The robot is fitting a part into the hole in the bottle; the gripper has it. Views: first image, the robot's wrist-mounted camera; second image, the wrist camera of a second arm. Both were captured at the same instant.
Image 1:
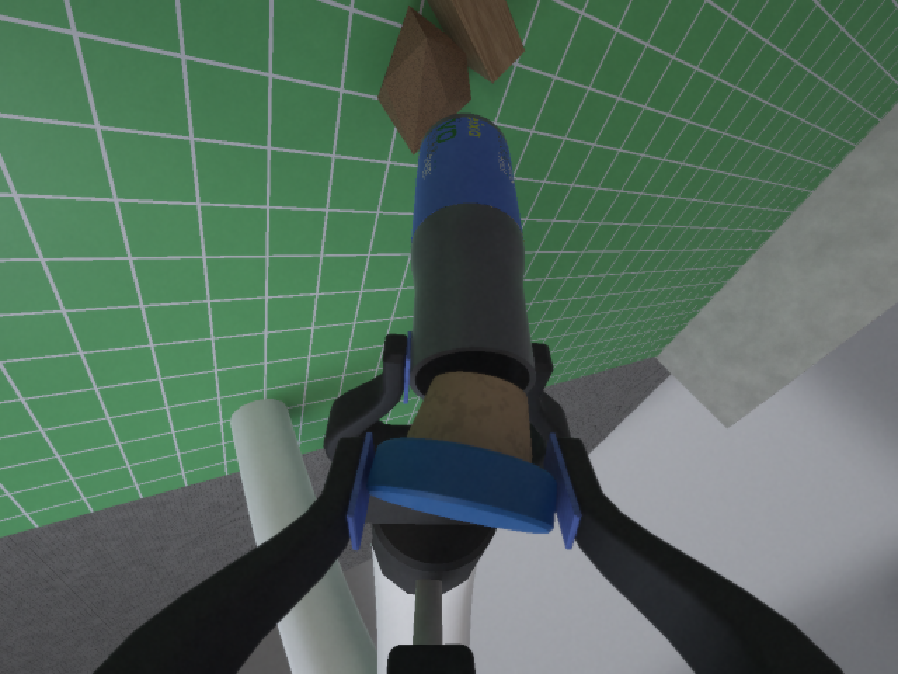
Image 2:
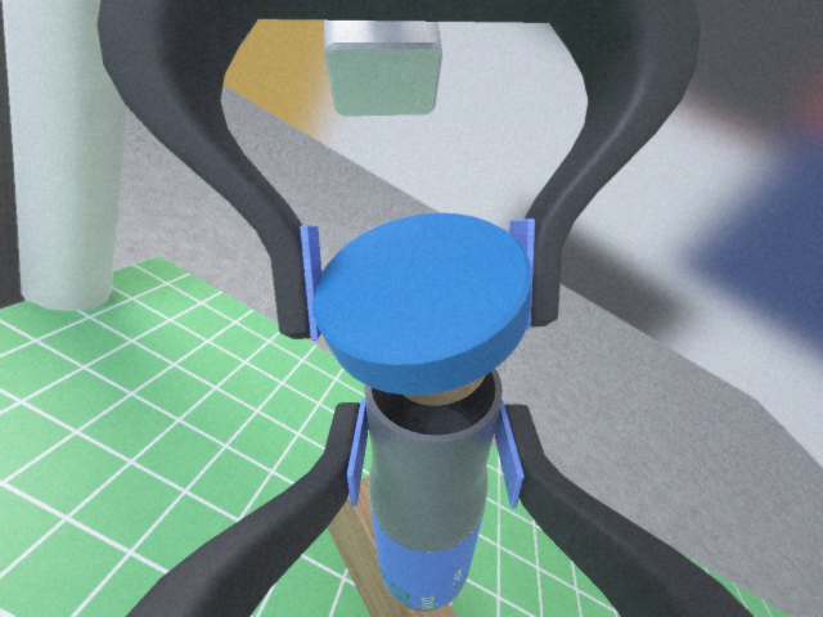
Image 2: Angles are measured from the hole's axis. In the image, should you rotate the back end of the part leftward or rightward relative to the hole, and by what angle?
Rightward, 10°
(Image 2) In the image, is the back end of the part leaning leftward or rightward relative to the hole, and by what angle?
Leftward, 10°
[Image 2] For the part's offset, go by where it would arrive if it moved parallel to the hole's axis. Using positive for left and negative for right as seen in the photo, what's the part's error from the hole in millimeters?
-1 mm
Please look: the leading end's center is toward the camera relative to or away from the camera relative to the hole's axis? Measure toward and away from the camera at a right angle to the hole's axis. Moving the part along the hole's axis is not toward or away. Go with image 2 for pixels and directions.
Away
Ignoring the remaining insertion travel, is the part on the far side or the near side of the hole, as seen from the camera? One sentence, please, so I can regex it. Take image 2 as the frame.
It is on the far side.
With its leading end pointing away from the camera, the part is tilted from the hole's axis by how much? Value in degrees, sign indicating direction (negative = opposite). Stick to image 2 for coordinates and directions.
10
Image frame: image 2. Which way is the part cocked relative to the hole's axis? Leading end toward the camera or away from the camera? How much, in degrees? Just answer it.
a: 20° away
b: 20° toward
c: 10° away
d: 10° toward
c
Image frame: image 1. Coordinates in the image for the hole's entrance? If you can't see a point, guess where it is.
(472, 382)
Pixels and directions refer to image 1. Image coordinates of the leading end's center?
(478, 392)
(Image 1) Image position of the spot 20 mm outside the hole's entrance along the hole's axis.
(474, 448)
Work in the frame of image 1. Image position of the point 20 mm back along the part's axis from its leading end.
(465, 464)
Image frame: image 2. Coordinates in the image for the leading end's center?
(437, 360)
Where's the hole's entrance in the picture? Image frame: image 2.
(433, 381)
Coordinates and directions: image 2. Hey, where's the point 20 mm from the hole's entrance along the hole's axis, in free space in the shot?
(435, 324)
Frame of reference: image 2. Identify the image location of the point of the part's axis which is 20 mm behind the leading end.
(425, 309)
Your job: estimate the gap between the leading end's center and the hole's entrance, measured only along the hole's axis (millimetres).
5
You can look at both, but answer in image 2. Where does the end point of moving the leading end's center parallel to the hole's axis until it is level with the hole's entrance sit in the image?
(437, 372)
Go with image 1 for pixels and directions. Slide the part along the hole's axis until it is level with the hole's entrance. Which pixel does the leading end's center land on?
(478, 377)
